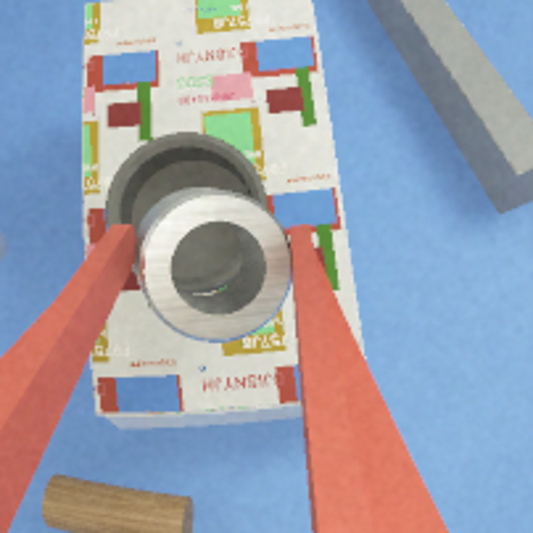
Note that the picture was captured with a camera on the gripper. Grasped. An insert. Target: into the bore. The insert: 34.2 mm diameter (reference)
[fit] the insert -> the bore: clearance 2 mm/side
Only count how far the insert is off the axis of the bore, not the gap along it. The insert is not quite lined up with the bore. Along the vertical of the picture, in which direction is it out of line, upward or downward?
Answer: Downward

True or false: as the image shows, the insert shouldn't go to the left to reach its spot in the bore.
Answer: False

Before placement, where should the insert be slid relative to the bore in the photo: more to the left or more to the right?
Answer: It should be slid more to the left.

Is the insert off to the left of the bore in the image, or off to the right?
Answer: It's off to the right.

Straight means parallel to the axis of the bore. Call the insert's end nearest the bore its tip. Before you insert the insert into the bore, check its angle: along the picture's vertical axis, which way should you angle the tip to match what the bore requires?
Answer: Down

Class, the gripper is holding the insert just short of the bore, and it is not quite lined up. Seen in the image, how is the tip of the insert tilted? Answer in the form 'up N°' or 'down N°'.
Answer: up 14°

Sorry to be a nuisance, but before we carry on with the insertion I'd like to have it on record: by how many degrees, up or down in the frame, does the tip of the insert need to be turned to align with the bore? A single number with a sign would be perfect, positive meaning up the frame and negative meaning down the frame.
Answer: -14°

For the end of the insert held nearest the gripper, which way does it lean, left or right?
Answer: right

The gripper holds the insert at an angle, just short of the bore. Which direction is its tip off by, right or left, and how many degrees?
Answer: Left, 17 degrees

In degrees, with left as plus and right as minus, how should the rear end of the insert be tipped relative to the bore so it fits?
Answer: +17°
